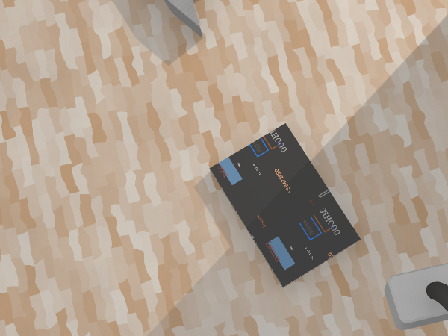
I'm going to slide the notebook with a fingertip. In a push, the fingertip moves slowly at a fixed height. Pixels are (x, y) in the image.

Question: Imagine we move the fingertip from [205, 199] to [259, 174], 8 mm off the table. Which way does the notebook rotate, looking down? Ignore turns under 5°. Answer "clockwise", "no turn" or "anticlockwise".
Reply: clockwise
